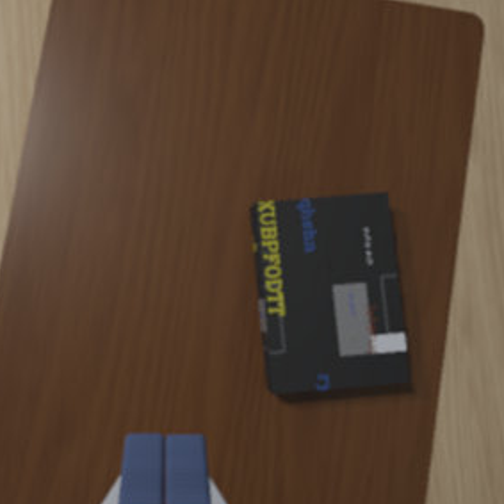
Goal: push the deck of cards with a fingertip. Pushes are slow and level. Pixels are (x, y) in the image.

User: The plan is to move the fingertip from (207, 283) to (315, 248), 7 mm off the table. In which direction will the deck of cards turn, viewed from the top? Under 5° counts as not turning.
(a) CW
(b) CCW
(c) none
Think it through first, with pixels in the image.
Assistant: In the image, it goes mostly right.
The center of mass is at (326, 291).
The push's line passes above the center of mass.
Pushing right, above the center of mass, turns it clockwise.
Answer: a
